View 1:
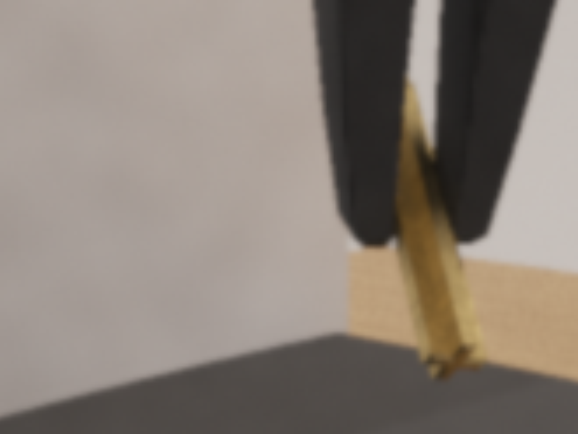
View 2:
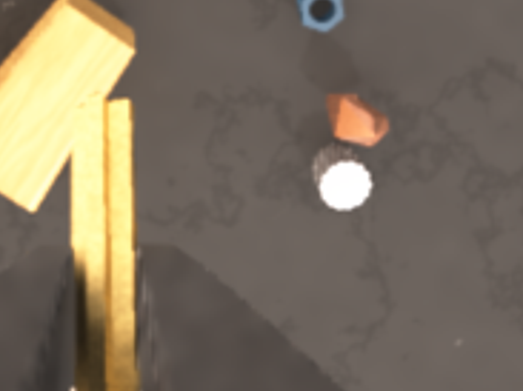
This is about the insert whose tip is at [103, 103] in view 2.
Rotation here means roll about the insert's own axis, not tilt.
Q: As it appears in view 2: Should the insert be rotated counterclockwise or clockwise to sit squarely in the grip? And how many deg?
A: 17.0° clockwise
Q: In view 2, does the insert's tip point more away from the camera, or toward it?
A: Away
